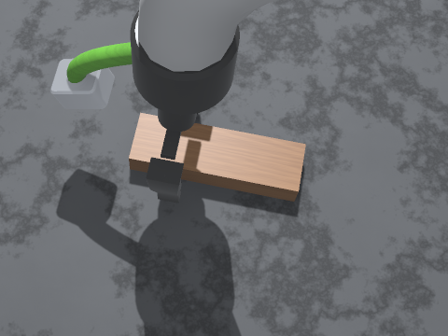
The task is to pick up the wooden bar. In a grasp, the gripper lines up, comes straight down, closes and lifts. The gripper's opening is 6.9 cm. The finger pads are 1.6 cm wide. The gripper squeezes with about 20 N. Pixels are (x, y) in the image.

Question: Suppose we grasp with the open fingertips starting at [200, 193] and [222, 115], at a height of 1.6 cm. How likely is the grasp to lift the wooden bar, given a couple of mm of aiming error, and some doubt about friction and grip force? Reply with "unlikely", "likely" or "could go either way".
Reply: likely
